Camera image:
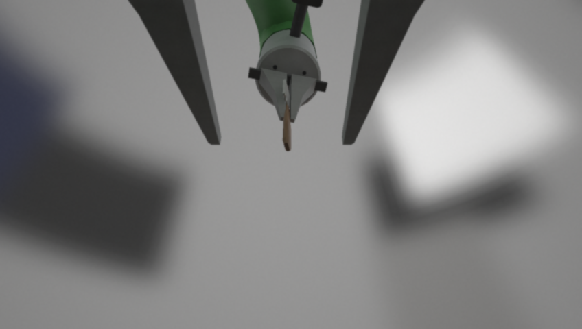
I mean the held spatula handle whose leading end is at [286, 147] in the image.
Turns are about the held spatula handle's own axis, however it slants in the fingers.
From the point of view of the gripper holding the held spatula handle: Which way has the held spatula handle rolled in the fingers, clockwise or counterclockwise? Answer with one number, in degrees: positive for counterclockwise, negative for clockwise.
-24
